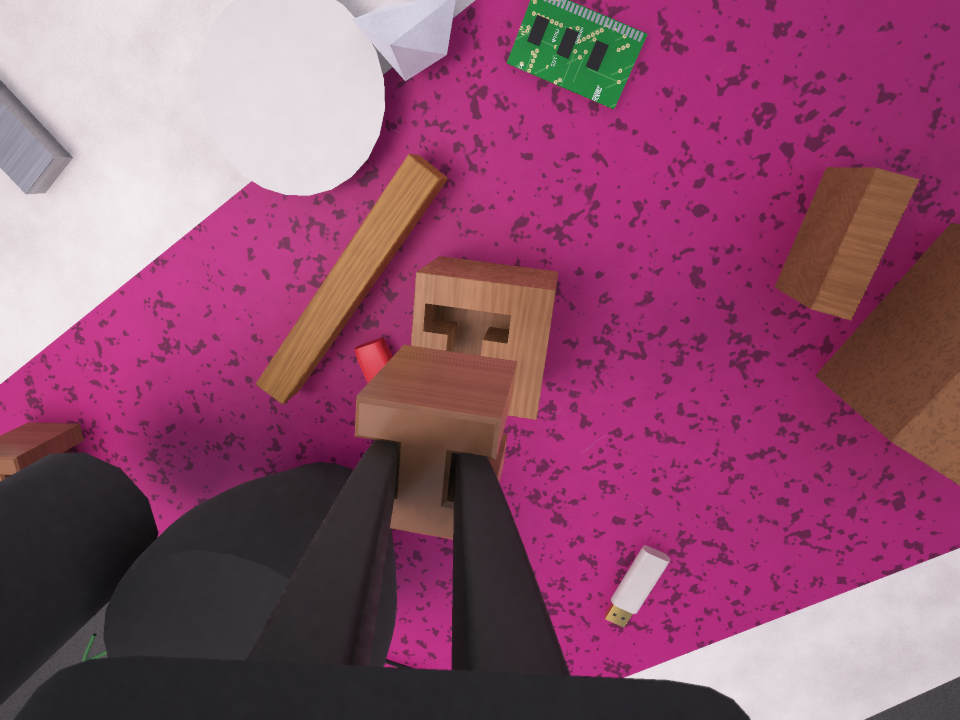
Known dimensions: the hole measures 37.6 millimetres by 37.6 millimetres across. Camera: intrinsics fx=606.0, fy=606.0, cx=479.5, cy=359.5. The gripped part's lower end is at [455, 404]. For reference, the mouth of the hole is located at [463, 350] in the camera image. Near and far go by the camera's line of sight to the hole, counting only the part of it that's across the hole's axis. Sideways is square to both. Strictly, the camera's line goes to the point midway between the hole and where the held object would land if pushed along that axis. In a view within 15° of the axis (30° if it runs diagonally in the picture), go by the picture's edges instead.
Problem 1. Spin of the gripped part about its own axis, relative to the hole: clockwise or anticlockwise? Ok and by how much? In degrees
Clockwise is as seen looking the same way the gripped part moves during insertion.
0°
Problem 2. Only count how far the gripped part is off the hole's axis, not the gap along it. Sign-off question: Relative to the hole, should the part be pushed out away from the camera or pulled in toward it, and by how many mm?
Out away from the camera, 8 mm
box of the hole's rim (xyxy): [419, 303, 509, 396]
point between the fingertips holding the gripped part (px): [427, 459]
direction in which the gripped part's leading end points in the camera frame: [0.14, -0.31, 0.94]
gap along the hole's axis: 73 mm
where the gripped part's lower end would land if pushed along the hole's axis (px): [486, 341]
